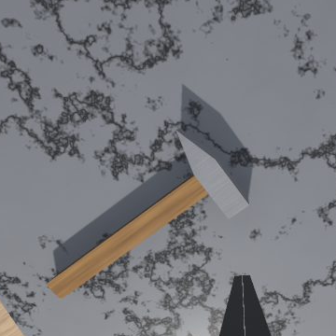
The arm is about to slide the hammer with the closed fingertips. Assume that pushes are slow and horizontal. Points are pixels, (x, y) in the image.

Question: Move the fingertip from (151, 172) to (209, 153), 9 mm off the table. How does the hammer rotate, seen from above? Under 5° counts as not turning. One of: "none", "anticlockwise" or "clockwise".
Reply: clockwise
